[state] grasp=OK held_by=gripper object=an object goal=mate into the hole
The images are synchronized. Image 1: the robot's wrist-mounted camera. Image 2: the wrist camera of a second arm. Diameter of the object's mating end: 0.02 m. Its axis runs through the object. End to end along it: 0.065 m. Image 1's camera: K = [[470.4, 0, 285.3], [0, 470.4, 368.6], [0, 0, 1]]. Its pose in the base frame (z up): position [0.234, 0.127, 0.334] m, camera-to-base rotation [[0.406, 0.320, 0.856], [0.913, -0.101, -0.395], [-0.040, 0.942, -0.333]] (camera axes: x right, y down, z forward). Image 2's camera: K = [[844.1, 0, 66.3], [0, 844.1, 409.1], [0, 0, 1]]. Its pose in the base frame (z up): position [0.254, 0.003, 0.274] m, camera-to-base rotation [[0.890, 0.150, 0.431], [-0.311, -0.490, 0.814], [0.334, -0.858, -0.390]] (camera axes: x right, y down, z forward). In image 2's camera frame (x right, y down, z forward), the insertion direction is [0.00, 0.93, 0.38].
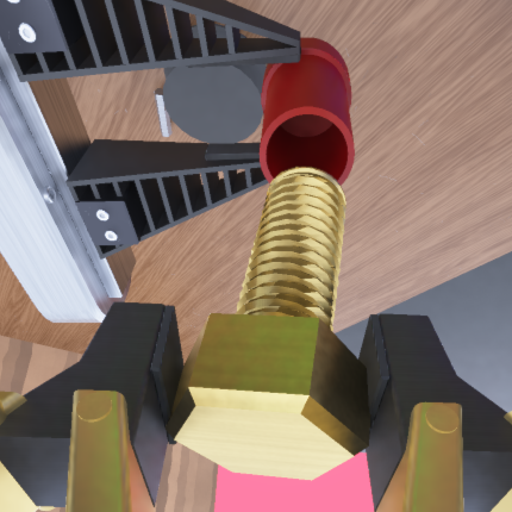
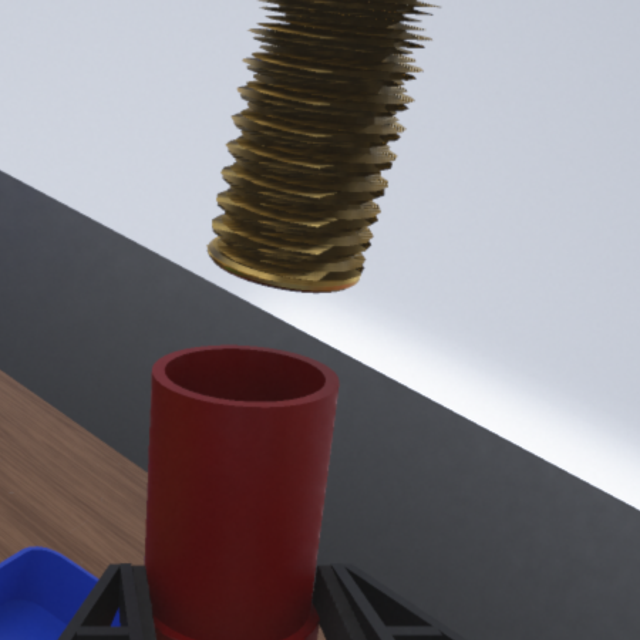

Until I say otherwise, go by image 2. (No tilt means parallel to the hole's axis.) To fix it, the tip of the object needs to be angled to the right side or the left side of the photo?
It needs to be angled to the right side.
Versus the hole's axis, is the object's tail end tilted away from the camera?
No
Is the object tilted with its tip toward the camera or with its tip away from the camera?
It's tilted 6° with its tip away from the camera.
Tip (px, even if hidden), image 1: [306, 201]
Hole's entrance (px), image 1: [306, 157]
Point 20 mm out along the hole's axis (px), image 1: [307, 200]
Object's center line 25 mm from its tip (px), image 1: [292, 276]
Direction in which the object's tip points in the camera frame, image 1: [0.14, -0.84, 0.53]
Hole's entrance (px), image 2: [243, 373]
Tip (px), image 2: [281, 265]
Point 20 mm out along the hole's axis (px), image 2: [256, 221]
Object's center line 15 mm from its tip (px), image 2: [311, 145]
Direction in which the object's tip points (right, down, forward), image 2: [-0.11, 0.87, 0.49]
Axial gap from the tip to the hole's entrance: 14 mm
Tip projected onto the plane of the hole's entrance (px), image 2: [271, 373]
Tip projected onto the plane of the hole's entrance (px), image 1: [306, 170]
